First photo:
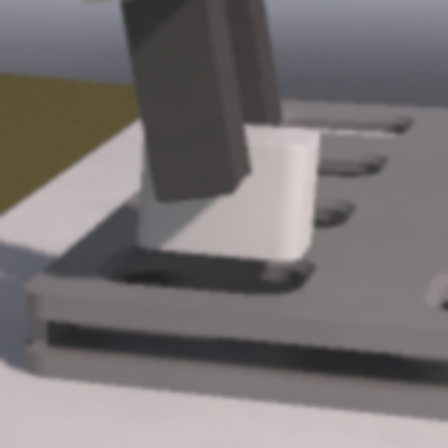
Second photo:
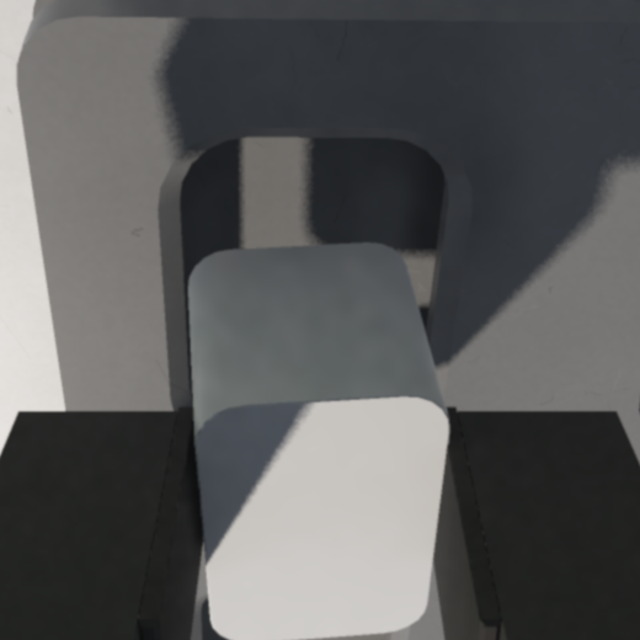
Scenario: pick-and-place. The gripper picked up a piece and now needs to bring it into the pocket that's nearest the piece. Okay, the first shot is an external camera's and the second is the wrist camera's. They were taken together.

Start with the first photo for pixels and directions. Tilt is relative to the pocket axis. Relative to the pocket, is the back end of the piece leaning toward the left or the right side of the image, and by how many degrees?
Toward the right side, 2 degrees

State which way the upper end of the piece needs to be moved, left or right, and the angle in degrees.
Left, 2 degrees

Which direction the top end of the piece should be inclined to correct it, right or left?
It should be inclined to the left.

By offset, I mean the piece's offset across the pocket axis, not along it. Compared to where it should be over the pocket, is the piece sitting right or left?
right

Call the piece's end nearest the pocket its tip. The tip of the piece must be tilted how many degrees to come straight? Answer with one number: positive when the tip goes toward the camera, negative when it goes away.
-2°

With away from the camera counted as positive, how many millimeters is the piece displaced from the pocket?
-2.3 mm

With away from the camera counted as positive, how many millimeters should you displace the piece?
2.3 mm
